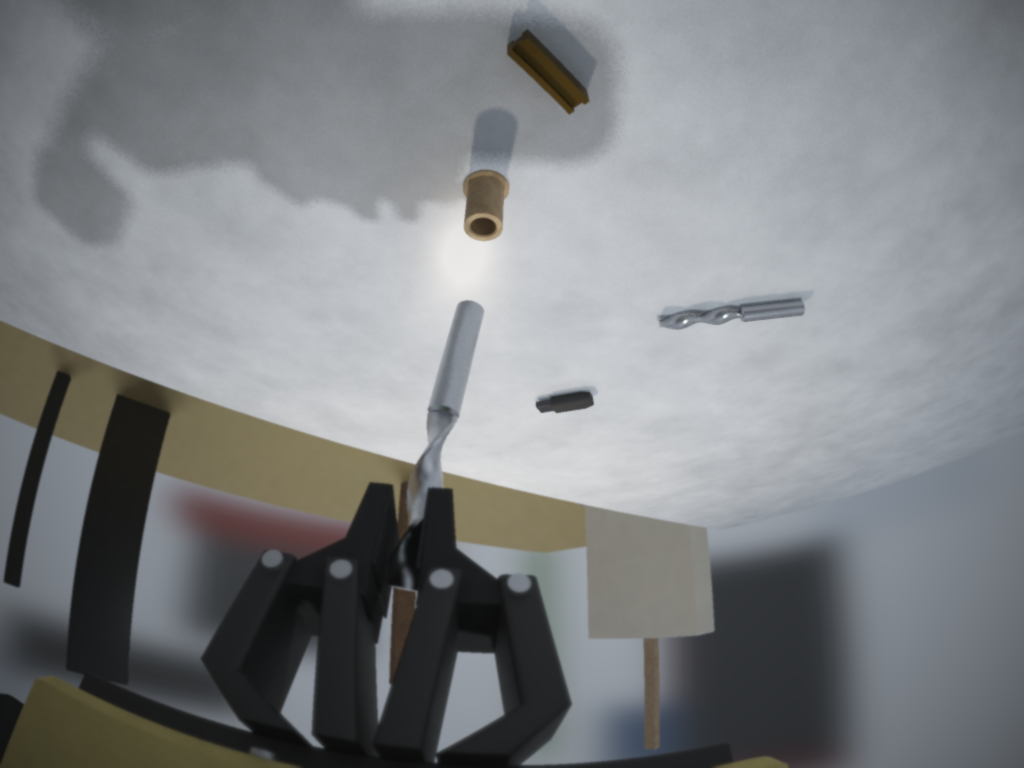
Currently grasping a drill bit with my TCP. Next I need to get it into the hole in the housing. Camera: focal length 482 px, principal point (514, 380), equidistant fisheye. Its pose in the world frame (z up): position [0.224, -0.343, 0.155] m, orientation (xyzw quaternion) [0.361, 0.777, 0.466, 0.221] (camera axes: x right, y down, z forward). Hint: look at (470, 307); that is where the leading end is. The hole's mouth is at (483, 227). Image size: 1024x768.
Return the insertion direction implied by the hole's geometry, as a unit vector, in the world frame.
[0.00, 0.00, -1.00]

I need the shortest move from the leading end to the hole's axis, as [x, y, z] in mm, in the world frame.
[0.9, 3.3, 0.0]

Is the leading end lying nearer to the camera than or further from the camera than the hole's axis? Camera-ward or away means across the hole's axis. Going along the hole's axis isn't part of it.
Nearer

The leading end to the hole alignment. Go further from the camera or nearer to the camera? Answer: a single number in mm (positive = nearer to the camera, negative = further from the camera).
-2.6

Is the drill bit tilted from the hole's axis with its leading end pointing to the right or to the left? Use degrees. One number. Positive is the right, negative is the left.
+9

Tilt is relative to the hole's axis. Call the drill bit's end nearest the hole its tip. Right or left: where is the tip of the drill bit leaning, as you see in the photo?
right

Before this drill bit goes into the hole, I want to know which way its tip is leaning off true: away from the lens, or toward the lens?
Away from the lens

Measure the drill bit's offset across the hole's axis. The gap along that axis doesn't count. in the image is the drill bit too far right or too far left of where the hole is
too far left

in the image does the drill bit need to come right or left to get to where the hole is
right

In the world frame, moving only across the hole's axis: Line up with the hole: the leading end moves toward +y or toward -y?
+y

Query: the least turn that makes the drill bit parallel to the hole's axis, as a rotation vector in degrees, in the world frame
[-9, -2, 0]

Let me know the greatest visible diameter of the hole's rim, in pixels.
26 px

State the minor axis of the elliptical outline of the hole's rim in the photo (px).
18 px

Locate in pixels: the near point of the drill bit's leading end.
(471, 300)

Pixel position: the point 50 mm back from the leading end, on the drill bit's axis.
(433, 451)

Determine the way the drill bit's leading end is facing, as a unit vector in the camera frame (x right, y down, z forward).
[0.15, -0.84, 0.52]

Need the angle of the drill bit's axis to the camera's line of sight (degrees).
51°

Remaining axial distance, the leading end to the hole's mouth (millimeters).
39.5 mm

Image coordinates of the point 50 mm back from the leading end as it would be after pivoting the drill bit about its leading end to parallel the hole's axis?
(461, 458)

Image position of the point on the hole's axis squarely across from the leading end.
(477, 312)

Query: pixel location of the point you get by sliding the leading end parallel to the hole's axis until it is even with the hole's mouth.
(477, 222)
